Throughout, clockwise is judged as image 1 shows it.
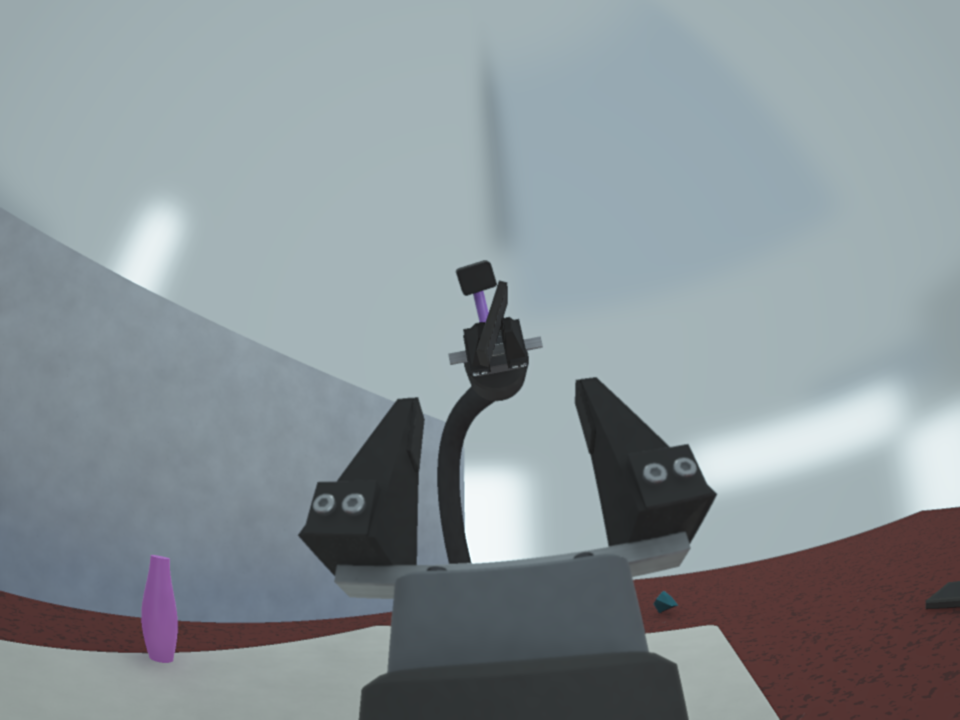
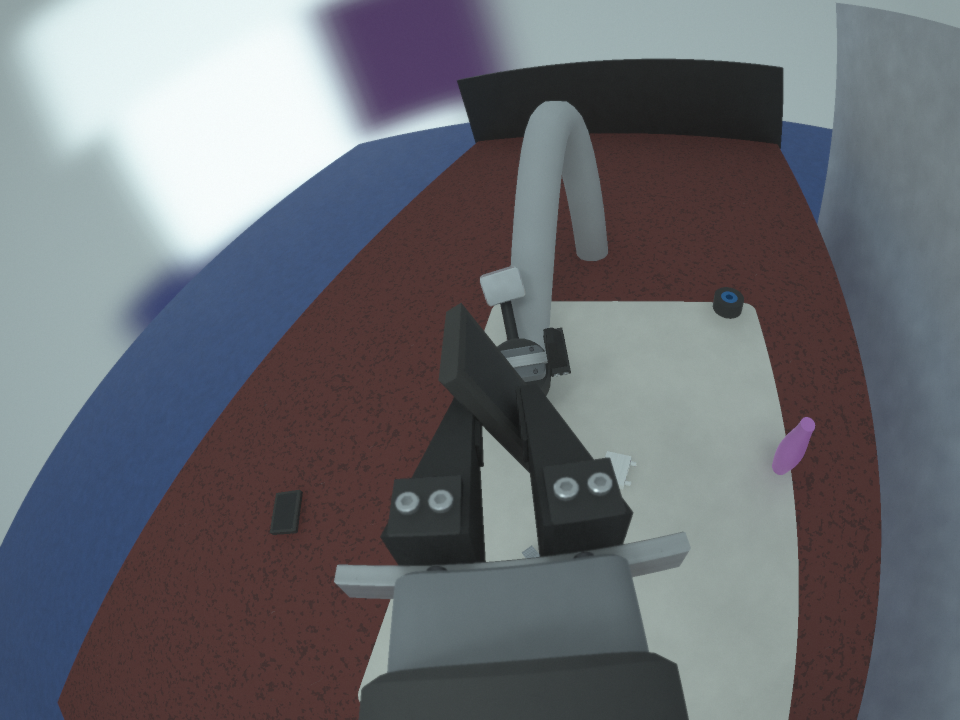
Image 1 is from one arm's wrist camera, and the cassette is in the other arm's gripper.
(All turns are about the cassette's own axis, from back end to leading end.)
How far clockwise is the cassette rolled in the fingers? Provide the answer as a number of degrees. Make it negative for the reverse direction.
27

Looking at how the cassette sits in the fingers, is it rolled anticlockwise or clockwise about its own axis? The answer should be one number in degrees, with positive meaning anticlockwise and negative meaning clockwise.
-27
